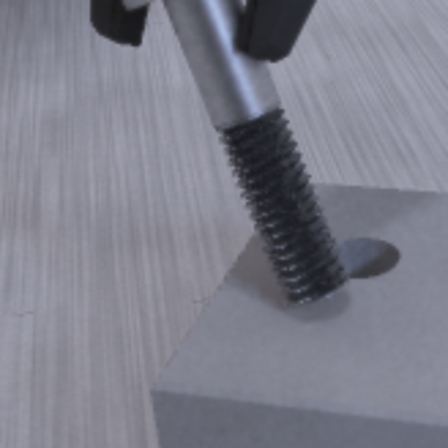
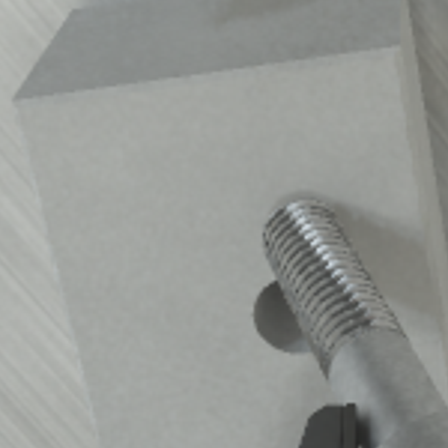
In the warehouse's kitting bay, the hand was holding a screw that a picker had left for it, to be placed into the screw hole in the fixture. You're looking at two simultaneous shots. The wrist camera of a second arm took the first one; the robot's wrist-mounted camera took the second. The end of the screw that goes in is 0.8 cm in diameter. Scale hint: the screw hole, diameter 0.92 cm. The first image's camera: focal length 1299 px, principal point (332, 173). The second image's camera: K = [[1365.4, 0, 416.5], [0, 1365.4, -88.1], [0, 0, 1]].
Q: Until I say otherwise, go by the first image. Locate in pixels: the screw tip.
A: (318, 292)
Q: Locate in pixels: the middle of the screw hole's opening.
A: (360, 257)
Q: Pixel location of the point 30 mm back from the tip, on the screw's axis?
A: (216, 36)
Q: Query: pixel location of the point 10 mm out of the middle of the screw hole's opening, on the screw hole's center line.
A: (355, 181)
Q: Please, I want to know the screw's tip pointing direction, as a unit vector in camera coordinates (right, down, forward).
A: [0.35, 0.91, 0.19]
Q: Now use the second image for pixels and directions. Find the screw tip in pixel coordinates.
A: (297, 230)
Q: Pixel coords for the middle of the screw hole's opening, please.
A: (297, 314)
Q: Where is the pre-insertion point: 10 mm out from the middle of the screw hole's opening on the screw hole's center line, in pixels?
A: (290, 373)
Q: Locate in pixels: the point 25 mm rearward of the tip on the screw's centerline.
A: (387, 395)
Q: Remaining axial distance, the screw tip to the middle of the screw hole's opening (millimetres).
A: 2 mm
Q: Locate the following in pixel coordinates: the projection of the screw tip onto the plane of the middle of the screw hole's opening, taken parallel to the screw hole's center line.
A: (298, 223)
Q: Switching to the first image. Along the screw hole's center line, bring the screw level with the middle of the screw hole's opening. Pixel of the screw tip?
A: (319, 304)
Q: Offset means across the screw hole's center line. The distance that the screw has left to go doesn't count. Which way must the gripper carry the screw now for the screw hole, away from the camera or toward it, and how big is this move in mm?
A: Away from the camera, 9 mm.
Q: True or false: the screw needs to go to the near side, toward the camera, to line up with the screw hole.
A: False
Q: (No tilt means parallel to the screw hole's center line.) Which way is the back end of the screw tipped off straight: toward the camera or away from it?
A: The back end is tipped away from the camera.
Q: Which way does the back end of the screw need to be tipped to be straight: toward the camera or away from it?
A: The back end needs to be tipped toward the camera.
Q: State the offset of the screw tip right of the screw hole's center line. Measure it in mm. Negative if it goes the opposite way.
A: -5
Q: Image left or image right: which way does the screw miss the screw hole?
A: Image left
